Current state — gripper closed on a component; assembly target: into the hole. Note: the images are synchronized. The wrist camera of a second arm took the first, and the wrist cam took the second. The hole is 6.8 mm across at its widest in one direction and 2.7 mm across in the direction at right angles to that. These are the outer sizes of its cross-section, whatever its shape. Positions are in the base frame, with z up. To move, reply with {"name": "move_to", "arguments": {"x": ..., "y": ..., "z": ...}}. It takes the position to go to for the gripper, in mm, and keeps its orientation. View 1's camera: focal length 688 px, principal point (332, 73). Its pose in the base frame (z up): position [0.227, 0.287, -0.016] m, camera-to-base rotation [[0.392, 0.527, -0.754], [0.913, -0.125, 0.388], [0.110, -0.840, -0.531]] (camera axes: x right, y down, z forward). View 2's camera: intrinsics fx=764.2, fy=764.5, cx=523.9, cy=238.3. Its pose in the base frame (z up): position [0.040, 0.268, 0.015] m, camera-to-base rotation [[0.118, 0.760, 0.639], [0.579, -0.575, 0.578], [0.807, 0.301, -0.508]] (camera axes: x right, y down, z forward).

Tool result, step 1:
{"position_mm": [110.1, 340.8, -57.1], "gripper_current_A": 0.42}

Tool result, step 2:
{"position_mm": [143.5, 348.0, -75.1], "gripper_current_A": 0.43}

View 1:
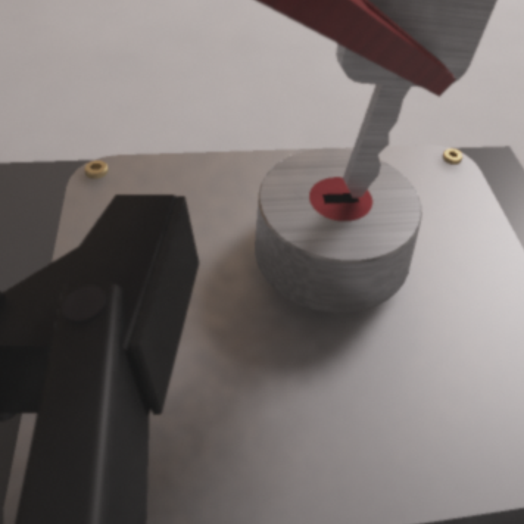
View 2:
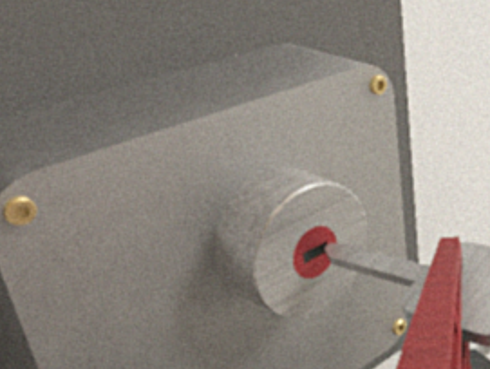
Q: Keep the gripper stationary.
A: {"name": "move_to", "arguments": {"x": 143.5, "y": 348.0, "z": -75.1}}

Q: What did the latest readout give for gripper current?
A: 0.43 A

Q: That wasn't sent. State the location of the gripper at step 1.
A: [110.1, 340.8, -57.1]
